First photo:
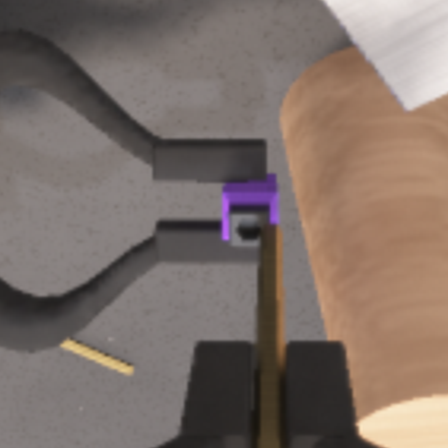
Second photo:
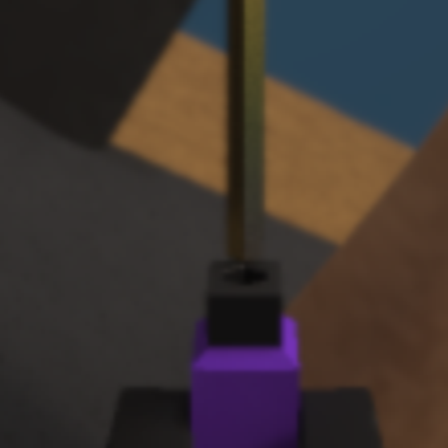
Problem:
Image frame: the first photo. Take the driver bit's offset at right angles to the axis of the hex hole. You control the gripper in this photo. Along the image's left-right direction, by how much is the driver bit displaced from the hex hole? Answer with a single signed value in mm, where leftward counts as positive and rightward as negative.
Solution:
-4.2 mm

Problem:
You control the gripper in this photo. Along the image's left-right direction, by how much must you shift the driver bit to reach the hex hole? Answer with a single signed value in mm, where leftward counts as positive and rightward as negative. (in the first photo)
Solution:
+4.2 mm

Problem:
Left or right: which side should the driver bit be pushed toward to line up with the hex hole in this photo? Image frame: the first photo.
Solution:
left
